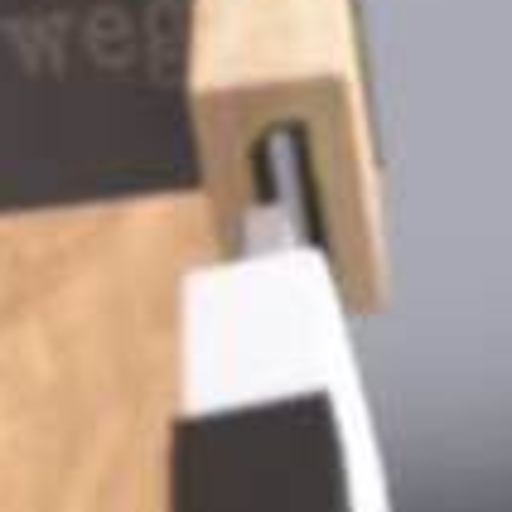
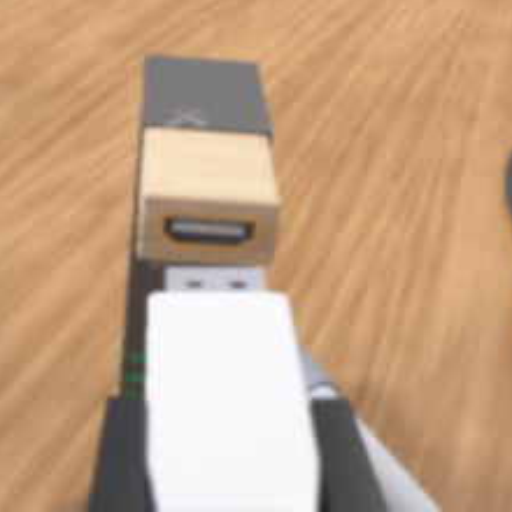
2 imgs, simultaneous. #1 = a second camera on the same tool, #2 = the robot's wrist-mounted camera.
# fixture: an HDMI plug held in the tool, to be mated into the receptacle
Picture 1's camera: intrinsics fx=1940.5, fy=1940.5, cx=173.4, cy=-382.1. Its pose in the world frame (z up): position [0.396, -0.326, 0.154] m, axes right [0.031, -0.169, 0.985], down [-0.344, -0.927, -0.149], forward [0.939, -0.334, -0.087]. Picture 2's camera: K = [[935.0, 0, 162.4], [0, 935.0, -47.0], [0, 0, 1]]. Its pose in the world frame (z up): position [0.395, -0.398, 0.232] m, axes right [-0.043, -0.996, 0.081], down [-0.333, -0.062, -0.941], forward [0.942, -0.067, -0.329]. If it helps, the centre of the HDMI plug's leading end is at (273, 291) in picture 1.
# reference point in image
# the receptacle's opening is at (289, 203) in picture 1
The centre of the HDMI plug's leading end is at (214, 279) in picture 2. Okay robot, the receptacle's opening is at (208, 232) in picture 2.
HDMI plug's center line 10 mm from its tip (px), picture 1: (281, 385)

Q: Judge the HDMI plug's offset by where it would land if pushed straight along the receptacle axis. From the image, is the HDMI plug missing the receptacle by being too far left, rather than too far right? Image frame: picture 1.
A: Yes

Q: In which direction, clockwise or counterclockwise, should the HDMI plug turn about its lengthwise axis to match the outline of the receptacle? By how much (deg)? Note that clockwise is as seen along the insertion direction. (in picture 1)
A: 4.2° clockwise

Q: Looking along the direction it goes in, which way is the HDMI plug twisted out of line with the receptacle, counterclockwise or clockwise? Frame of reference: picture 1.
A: It's twisted 4.2° counterclockwise out of line.
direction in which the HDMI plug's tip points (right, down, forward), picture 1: [0.00, -0.29, 0.96]
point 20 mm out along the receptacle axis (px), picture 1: (294, 381)
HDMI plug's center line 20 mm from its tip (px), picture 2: (222, 378)
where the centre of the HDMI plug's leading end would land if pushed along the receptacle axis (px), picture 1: (272, 211)
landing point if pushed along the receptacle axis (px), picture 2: (211, 239)

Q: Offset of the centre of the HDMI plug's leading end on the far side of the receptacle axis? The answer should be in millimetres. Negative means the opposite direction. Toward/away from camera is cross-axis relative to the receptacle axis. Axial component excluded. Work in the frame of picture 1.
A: 0.7

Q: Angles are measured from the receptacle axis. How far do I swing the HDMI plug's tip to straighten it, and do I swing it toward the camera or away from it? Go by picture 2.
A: 2.2°, toward the camera

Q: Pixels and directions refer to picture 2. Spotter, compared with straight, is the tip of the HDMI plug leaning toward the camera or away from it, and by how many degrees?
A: Away from the camera, 2.2°

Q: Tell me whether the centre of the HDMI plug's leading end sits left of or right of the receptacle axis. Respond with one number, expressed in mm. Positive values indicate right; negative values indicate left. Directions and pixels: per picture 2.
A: 0.3
